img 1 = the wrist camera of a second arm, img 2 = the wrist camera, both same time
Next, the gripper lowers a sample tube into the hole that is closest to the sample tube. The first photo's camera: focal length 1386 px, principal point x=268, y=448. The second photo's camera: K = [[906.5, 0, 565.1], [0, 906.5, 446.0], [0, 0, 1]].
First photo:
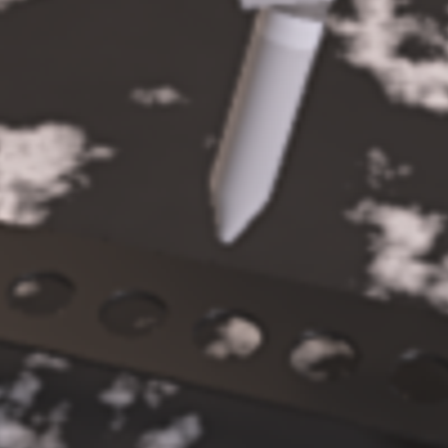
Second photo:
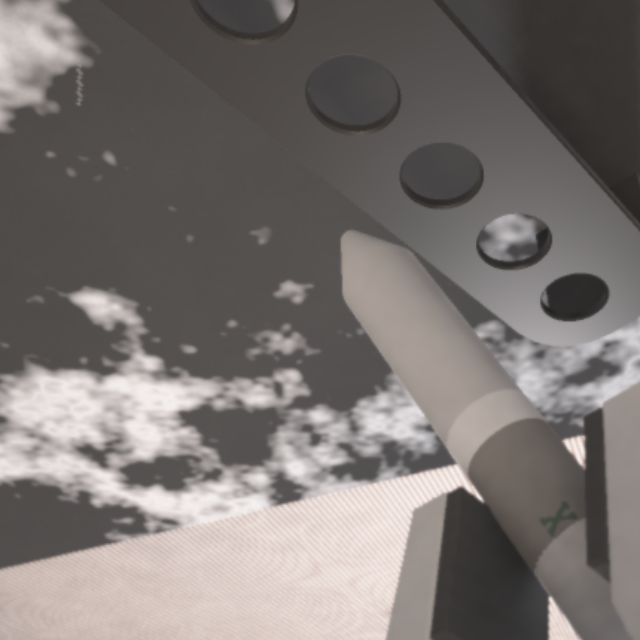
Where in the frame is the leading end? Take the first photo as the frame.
x=225, y=237
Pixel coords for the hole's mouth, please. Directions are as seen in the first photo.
x=227, y=333
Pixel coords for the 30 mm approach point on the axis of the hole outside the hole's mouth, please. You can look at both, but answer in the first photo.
x=223, y=224
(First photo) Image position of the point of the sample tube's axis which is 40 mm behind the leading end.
x=284, y=40
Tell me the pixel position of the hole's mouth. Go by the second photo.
x=353, y=96
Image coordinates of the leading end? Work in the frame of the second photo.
x=350, y=238
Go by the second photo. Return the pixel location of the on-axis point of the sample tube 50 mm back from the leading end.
x=528, y=478
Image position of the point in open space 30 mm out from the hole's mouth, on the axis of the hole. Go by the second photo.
x=359, y=227
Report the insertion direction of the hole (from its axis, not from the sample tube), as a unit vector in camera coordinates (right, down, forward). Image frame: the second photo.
[-0.15, -0.83, 0.54]
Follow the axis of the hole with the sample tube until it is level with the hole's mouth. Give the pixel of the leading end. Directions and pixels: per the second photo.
x=346, y=111
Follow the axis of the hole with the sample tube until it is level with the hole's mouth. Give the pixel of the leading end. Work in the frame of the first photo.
x=228, y=343
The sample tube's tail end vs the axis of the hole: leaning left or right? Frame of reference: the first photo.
right
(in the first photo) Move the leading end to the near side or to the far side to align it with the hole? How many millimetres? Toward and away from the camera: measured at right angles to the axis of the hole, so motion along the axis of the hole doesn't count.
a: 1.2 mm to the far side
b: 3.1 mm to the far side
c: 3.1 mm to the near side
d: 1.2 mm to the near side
b
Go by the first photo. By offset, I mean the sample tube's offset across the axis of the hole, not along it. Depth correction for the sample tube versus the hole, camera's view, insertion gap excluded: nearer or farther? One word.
farther
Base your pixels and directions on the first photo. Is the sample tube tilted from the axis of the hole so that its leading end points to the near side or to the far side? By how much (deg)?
near side, 17 degrees
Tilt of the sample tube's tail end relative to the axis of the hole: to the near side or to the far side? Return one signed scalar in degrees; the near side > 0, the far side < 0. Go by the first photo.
-17
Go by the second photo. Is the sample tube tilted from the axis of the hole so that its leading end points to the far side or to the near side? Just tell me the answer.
far side
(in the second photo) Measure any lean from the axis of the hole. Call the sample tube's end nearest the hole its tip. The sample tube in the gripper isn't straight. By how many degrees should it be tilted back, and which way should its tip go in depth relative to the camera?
7°, tip toward the camera
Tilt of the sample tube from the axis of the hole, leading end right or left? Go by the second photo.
left
